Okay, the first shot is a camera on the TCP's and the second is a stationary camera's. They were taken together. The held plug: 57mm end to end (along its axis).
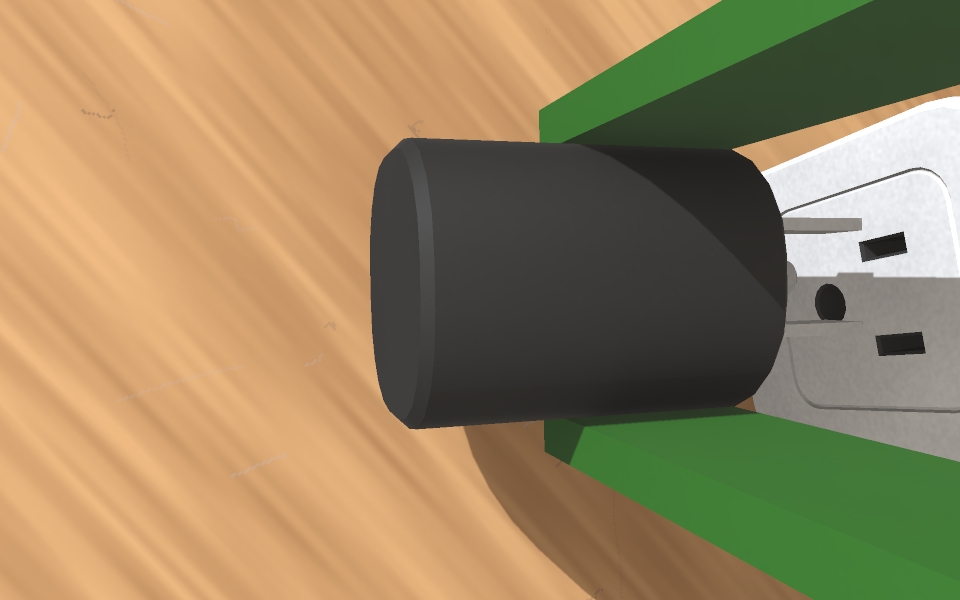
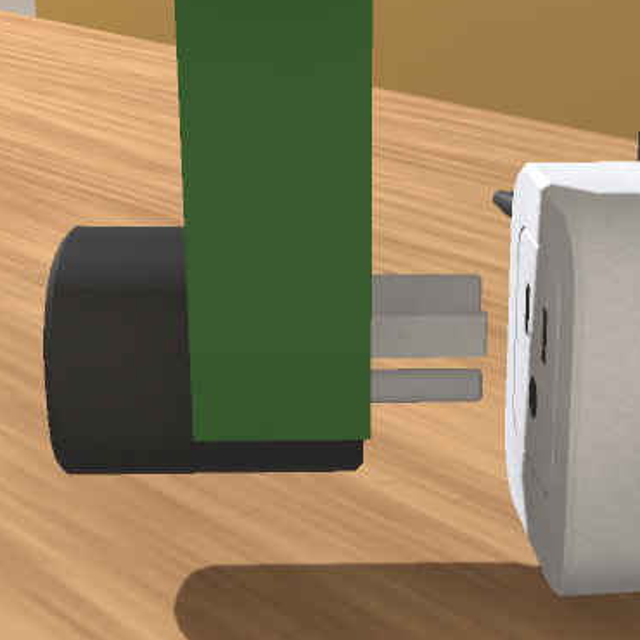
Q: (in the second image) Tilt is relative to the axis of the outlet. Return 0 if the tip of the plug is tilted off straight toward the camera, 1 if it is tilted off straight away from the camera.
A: 0

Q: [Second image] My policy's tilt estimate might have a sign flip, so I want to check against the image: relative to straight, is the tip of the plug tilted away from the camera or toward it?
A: The tip is tilted toward the camera.

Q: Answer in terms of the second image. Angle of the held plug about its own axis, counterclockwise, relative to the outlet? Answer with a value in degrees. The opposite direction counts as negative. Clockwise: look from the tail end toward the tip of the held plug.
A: -7

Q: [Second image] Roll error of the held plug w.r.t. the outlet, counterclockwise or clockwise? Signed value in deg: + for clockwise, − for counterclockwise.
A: +7

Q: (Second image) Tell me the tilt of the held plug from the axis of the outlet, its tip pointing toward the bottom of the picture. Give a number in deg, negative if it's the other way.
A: +1

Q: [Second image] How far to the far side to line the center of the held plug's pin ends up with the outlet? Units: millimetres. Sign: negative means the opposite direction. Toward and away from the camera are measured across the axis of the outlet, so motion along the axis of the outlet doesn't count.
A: -3.5
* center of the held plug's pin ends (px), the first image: (817, 276)
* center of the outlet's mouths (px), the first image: (861, 300)
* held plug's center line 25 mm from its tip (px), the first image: (649, 279)
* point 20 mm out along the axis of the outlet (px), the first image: (735, 317)
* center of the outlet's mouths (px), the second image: (534, 357)
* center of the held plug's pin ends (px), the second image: (483, 347)
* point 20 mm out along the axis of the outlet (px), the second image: (391, 361)
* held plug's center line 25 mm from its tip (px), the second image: (304, 348)
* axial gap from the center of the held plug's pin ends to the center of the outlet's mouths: 6.7 mm
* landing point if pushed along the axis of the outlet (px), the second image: (529, 346)
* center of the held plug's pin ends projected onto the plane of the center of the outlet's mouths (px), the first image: (857, 271)
